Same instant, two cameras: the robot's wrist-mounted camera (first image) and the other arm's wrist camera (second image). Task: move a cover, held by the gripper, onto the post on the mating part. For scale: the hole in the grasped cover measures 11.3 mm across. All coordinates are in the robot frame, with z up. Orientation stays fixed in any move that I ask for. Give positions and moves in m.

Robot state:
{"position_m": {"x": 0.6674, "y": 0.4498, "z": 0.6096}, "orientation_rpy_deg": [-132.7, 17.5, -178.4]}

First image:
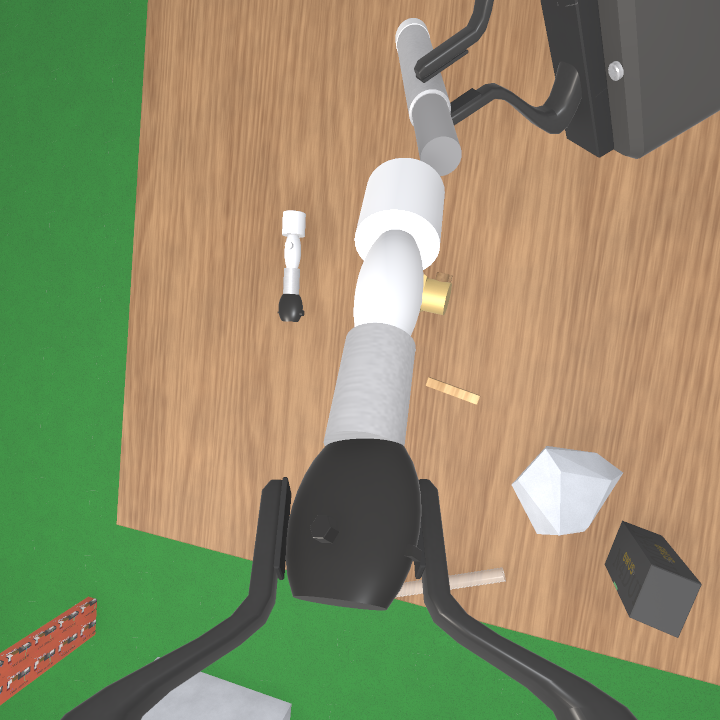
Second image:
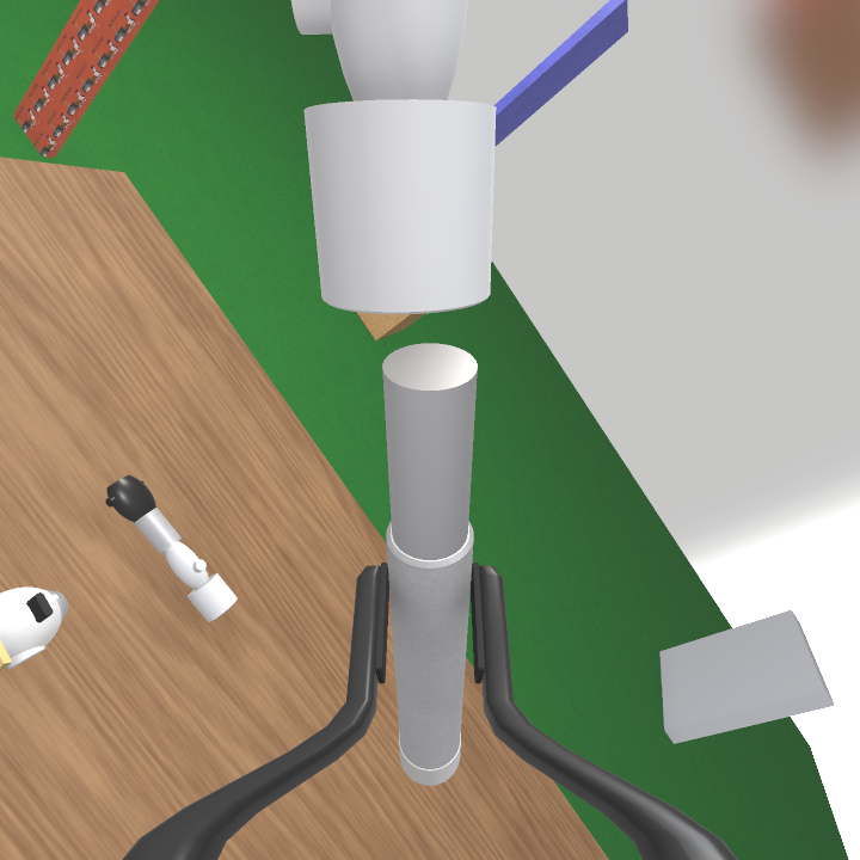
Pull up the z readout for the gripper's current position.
0.6096
